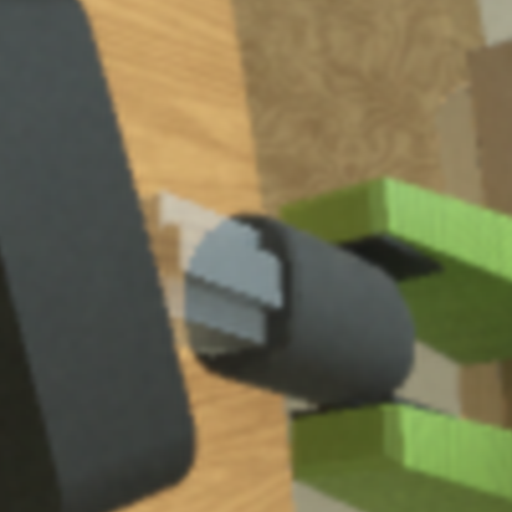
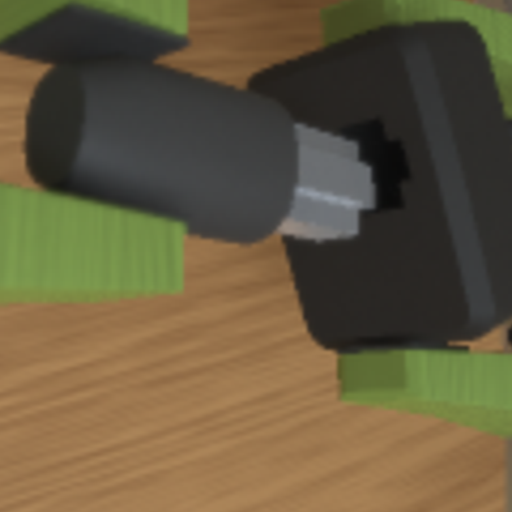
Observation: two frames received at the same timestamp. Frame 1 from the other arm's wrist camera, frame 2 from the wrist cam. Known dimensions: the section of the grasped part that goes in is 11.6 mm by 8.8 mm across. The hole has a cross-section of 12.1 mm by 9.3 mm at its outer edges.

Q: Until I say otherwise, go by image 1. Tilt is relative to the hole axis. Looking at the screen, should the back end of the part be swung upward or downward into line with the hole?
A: upward

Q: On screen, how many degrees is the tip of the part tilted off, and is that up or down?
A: 21°, up

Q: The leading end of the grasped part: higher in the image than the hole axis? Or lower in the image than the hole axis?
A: Higher
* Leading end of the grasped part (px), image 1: (135, 258)
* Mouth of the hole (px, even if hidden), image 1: (70, 292)
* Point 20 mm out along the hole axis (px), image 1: (208, 262)
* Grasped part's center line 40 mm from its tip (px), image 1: (366, 342)
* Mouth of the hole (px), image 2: (371, 167)
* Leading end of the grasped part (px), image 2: (339, 192)
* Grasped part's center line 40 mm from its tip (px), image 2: (74, 129)
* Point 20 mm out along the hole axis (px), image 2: (276, 197)
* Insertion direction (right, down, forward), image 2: [0.73, -0.33, 0.59]
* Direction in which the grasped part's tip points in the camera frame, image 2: [0.79, 0.03, 0.61]
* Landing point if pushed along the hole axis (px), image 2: (378, 179)
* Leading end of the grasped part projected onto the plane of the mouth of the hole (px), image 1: (69, 272)
